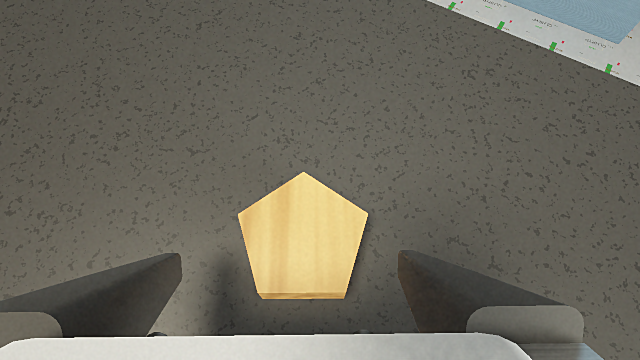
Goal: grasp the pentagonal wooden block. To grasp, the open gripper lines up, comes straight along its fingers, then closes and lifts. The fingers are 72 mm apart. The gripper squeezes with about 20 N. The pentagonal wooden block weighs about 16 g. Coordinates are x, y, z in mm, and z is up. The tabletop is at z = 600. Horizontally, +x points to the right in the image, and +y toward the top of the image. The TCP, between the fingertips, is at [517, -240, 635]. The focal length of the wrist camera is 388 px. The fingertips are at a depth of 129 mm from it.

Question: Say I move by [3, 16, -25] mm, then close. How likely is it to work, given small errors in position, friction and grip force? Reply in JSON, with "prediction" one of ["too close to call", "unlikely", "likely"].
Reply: {"prediction": "too close to call"}

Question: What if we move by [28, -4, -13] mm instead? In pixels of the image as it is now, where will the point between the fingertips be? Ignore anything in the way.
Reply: [371, 285]

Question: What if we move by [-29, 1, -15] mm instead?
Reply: [212, 272]

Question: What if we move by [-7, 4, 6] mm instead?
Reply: [266, 248]
